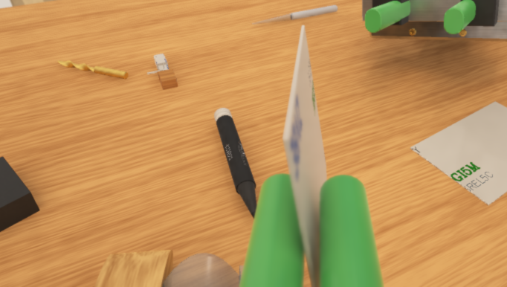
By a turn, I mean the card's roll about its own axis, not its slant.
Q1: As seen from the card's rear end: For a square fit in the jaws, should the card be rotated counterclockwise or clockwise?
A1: Clockwise
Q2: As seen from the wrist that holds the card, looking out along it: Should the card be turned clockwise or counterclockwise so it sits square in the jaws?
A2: Clockwise
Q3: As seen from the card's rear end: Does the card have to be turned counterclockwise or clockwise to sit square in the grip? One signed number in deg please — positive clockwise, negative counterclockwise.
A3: 9
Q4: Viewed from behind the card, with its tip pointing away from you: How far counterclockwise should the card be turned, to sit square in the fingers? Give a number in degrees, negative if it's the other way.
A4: -9
